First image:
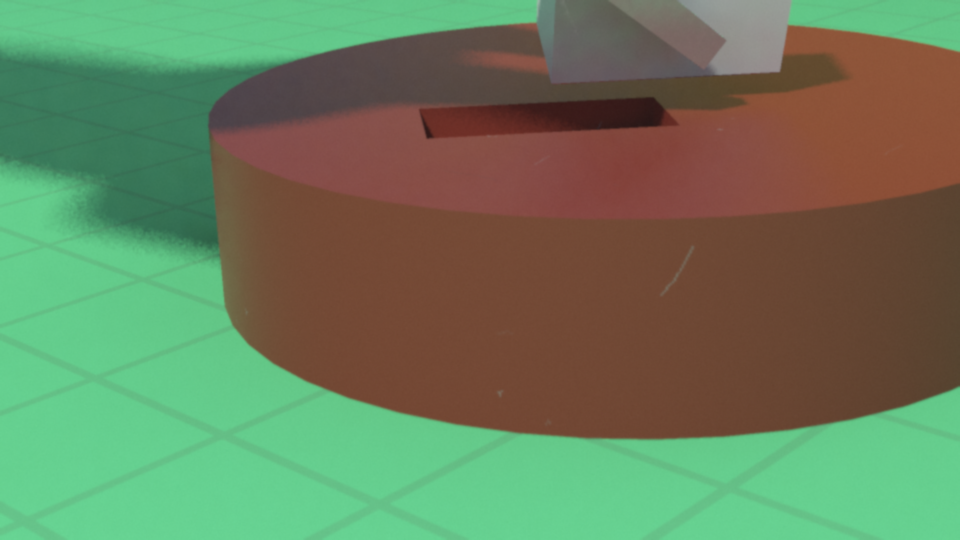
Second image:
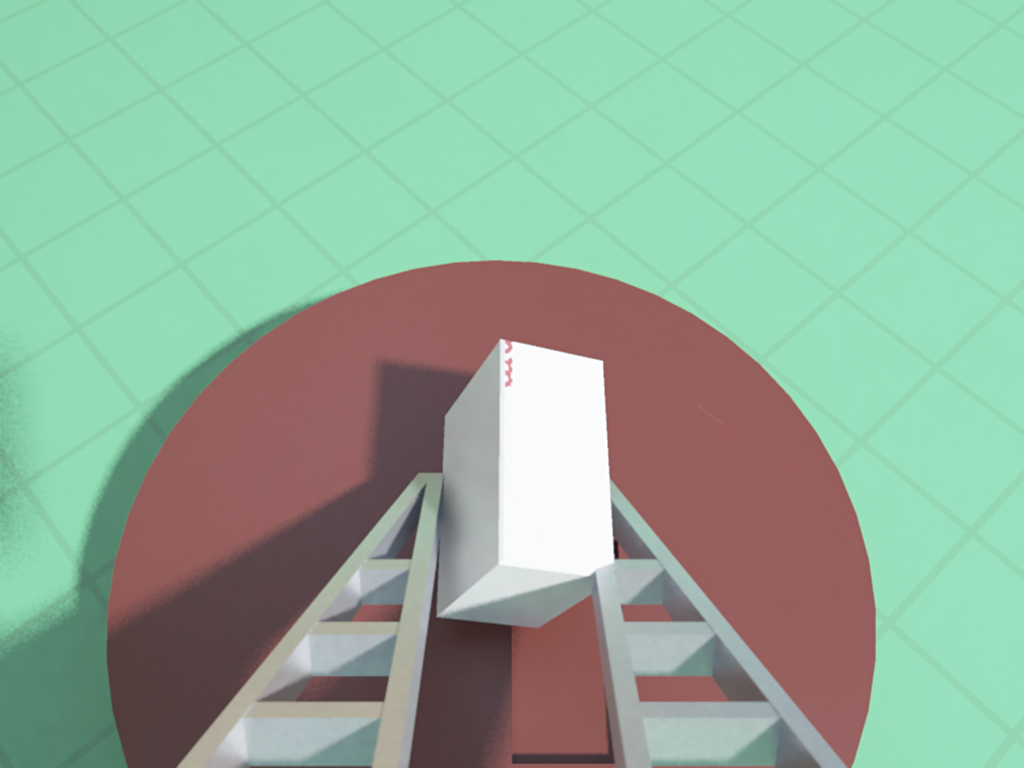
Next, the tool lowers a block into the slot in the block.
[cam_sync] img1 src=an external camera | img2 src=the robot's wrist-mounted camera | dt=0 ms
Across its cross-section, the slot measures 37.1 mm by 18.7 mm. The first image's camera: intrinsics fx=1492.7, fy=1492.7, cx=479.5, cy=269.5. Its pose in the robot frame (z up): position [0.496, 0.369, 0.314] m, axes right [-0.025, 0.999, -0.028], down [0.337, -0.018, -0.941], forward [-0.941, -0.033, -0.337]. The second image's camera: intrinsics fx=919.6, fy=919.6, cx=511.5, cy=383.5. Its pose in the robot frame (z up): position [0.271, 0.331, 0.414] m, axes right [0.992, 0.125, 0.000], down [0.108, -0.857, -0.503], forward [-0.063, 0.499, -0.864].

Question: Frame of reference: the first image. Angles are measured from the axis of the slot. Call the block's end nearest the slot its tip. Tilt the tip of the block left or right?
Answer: Right
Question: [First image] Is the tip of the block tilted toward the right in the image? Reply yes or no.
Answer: no
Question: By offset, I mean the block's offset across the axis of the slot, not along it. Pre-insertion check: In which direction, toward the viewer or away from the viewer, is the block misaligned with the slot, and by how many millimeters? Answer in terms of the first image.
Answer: Away from the viewer, 16.6 mm
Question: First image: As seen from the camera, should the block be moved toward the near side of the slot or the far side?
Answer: near
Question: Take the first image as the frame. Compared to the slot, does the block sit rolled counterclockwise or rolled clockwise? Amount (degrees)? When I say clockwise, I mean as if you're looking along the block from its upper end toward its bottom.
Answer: 0°
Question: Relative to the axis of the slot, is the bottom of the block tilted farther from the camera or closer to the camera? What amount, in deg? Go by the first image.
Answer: 22° farther
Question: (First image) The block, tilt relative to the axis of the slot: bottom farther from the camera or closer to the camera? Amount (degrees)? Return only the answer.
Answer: 22° farther
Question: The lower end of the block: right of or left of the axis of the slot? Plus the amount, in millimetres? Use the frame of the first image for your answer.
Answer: 17.0 mm right
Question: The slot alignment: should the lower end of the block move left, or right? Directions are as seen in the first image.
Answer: Left
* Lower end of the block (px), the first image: [655, 49]
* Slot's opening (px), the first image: [545, 116]
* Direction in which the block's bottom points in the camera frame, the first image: [-0.01, 0.75, 0.66]
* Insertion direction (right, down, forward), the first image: [0.03, 0.94, 0.34]
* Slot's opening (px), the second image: [568, 644]
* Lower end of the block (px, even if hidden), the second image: [488, 519]
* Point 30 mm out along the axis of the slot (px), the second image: [579, 588]
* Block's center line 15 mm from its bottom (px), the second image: [522, 486]
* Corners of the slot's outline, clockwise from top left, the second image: [512, 538], [618, 538], [631, 764], [512, 764]
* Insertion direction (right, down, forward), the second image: [0.00, 0.50, 0.86]
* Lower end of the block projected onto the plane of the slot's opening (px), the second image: [489, 533]
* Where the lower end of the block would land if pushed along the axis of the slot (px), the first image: [654, 90]
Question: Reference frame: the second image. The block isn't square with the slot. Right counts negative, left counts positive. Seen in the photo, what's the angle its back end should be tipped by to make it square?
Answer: 22°
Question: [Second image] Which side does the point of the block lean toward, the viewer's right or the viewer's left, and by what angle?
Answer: The viewer's left, 22°
